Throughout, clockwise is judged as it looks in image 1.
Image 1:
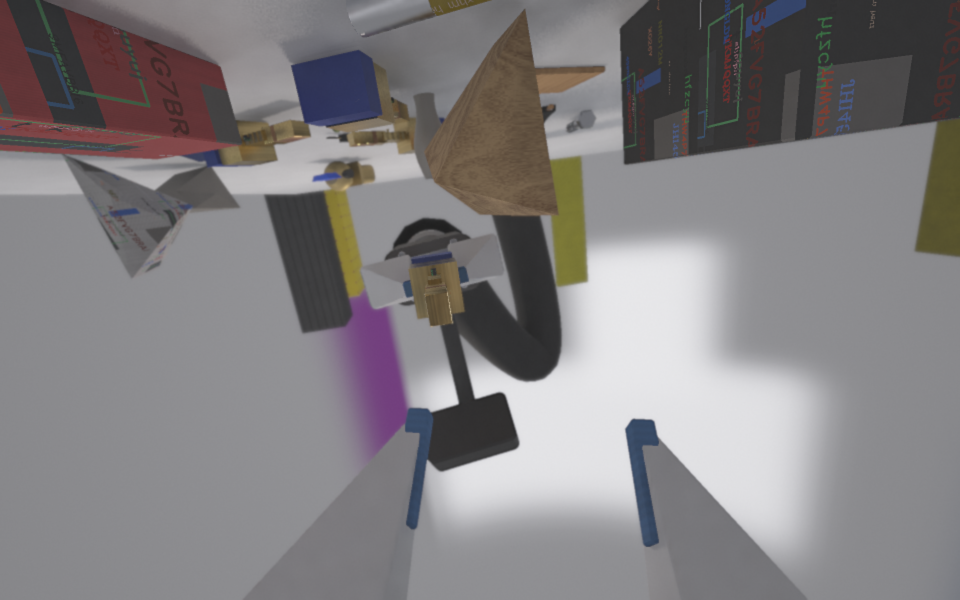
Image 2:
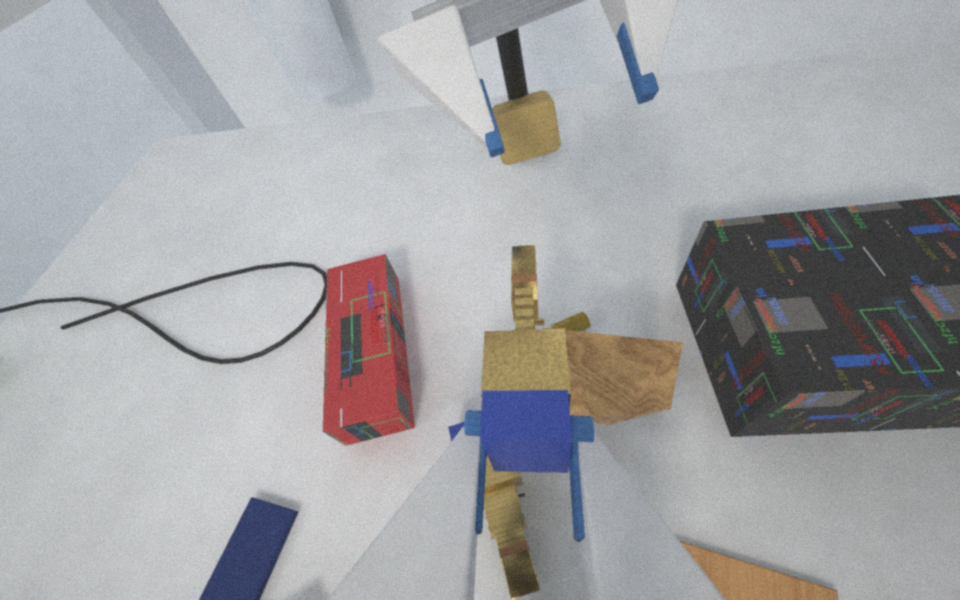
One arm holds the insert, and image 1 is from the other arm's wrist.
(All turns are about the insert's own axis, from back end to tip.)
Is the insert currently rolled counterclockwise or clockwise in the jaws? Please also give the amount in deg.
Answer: Clockwise, 6°

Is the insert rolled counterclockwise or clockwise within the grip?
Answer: Clockwise
